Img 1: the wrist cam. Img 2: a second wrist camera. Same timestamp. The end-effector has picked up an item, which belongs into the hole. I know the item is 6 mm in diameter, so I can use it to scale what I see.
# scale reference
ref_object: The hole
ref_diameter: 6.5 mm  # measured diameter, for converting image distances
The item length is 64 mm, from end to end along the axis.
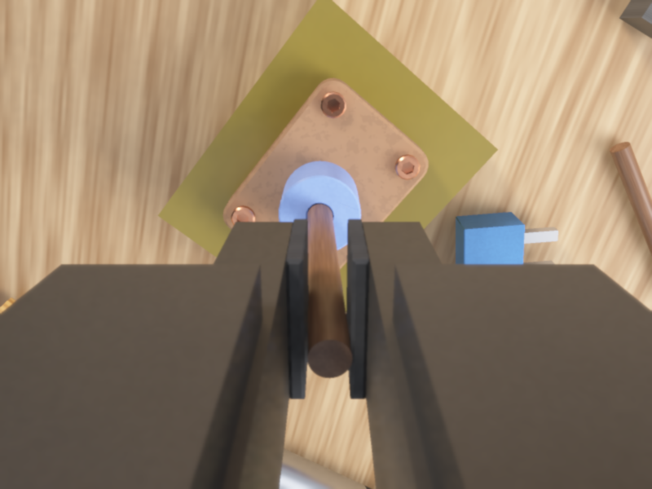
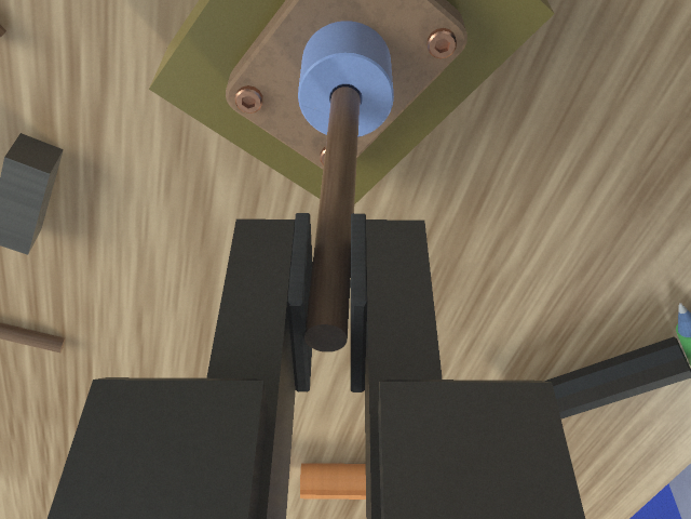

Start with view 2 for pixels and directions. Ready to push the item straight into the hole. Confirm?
Yes. It's lined up and straight, so push it straight in.
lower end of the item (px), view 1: (319, 216)
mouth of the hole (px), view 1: (319, 216)
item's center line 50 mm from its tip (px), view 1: (326, 310)
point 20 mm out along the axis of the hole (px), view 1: (318, 246)
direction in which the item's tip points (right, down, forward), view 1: [-0.03, -0.36, 0.93]
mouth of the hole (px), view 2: (345, 98)
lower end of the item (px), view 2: (345, 99)
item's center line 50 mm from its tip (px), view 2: (331, 266)
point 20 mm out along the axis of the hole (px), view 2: (344, 152)
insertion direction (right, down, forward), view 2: [0.01, -0.68, 0.74]
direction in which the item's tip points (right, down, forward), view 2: [0.04, -0.69, 0.72]
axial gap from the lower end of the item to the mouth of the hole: 0.3 mm
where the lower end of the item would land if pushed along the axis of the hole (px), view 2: (345, 99)
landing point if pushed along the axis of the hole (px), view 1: (319, 215)
